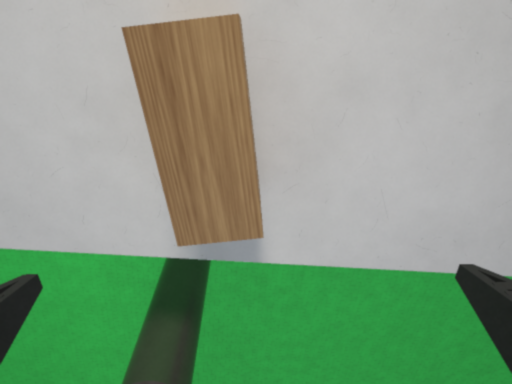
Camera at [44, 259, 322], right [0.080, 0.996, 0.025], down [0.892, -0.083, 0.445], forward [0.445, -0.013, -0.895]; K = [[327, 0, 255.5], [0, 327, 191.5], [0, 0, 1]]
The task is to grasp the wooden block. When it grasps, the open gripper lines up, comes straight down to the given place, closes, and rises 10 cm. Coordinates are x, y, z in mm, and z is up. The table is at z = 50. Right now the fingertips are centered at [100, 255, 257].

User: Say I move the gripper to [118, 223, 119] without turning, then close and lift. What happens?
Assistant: It's held firmly, and lifts cleanly.

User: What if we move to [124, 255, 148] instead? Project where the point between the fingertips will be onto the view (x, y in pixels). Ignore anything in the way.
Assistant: [252, 182]

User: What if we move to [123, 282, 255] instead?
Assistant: [348, 325]

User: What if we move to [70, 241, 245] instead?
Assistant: [182, 153]

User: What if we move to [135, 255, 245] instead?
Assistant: [259, 333]

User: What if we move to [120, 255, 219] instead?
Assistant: [254, 250]

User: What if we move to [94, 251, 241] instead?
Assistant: [234, 225]

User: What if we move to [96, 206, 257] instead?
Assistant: [54, 280]
